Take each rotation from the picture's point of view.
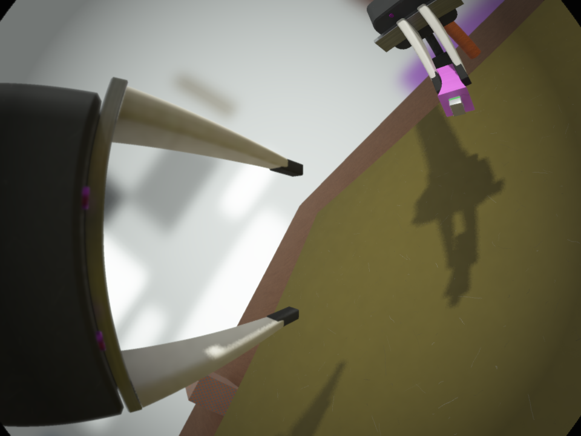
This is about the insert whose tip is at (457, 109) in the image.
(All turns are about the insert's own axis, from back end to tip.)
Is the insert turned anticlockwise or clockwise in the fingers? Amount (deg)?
7° clockwise
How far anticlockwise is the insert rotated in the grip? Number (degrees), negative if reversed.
-7
